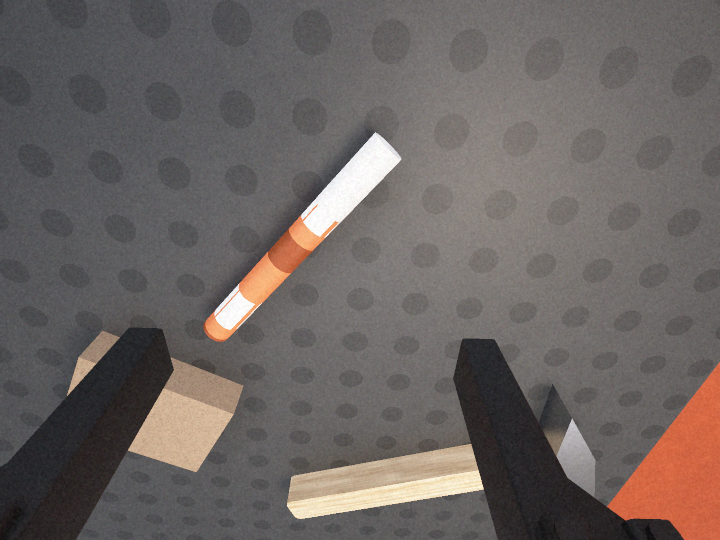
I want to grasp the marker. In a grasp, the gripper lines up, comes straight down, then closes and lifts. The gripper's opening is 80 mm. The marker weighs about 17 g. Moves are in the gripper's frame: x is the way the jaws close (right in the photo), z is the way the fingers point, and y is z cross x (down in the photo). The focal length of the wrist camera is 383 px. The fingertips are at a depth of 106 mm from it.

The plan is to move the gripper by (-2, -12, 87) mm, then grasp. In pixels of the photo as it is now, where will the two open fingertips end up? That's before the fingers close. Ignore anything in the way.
(242, 199) and (417, 205)

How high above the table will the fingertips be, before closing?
13 mm

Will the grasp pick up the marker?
No.
